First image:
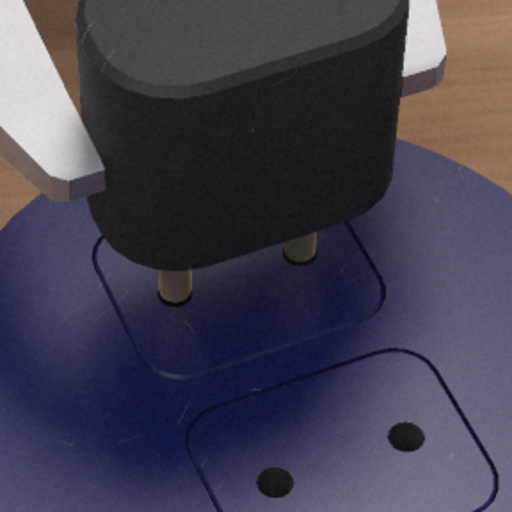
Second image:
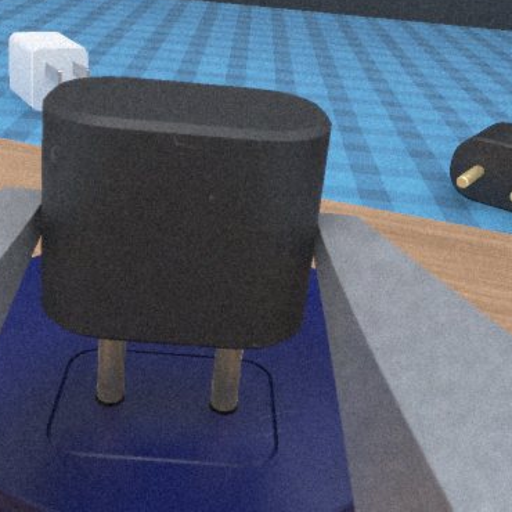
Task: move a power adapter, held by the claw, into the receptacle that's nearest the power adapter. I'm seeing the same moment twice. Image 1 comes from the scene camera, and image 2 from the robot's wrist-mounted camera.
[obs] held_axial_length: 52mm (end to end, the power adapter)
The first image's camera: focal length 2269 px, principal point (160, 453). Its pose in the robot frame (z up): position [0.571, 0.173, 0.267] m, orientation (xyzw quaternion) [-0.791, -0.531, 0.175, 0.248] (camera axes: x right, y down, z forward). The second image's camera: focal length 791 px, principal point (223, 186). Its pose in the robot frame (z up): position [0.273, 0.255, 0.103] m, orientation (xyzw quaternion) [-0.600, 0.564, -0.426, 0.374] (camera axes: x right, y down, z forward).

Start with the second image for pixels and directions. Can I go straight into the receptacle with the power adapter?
Yes. It's lined up and straight, so push it straight in.
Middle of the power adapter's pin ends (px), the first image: (237, 272)
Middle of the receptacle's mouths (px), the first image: (237, 272)
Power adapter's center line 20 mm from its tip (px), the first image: (240, 174)
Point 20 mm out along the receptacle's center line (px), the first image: (240, 175)
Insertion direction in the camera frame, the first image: [0.01, 0.58, 0.82]
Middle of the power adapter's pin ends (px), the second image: (166, 401)
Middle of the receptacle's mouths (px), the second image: (166, 401)
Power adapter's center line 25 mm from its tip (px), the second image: (176, 267)
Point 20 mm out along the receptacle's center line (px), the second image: (174, 296)
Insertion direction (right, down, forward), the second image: [-0.09, 0.93, 0.36]
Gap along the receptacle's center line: 0.2 mm
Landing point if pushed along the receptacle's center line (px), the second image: (166, 401)
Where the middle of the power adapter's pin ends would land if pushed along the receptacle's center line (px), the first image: (237, 272)
